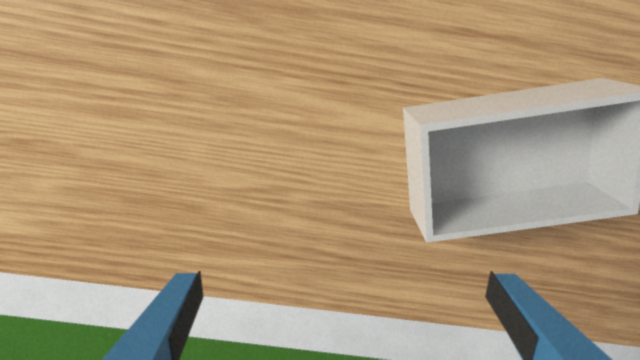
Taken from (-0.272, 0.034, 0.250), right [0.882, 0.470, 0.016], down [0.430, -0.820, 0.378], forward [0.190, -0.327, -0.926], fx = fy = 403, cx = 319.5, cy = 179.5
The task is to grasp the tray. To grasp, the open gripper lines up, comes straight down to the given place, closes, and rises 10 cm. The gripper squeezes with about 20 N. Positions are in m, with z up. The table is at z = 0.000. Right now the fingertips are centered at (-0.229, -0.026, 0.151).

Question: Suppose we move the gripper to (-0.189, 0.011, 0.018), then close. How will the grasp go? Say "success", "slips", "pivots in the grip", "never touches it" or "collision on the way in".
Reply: success

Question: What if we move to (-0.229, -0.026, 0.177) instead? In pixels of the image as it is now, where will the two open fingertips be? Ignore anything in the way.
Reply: (174, 351) and (530, 350)

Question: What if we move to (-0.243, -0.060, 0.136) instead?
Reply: (141, 312) and (381, 312)
